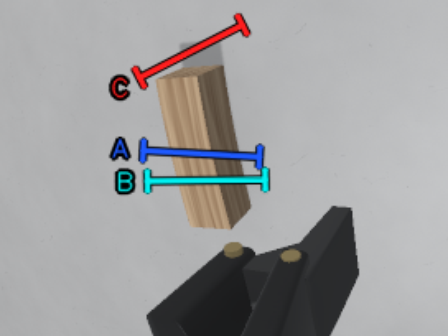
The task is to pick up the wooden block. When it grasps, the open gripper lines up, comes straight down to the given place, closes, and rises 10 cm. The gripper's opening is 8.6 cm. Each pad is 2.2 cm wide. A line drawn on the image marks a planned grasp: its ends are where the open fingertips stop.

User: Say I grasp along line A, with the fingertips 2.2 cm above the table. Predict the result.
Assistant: It's held firmly, and lifts cleanly.
